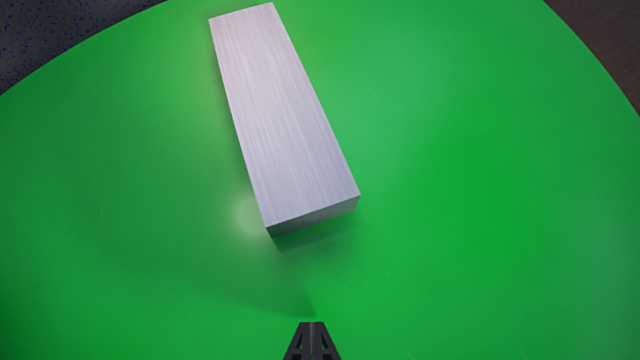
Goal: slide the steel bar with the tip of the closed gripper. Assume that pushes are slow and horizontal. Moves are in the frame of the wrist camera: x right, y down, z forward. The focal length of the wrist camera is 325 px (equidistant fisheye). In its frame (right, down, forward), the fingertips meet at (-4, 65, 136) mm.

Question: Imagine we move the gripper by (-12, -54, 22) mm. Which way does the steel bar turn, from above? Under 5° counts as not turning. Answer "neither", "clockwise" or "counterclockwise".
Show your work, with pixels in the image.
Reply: The push goes from (311, 325) to (287, 202).
In the image, it goes mostly up.
The center of mass is at (269, 98). Projected to the push's height, it's at (271, 105).
The push's line passes through the center of mass.
Pushing up, through the center of mass, slides it with almost no turn.
Answer: neither

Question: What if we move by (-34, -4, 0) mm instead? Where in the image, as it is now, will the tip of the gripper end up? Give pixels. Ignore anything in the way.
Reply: (236, 313)
